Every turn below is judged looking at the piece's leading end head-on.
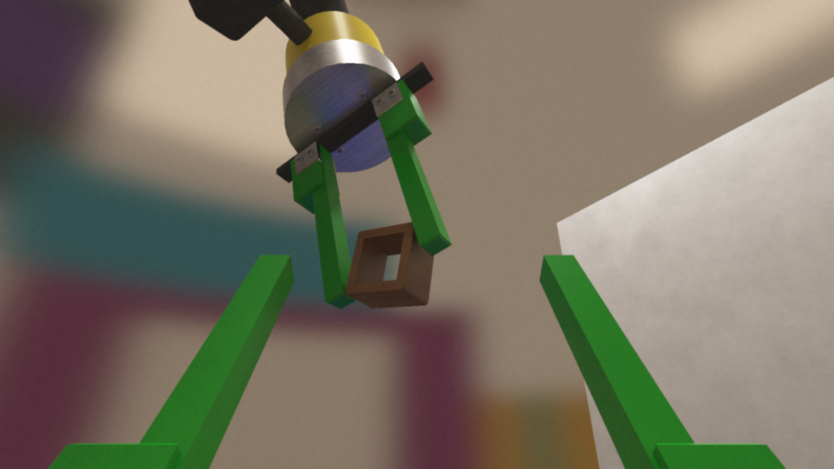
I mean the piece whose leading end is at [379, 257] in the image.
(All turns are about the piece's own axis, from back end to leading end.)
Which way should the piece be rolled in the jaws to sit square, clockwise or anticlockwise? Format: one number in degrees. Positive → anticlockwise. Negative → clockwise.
25.0

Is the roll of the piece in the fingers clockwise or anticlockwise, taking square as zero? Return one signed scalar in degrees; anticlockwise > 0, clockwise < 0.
-25.0
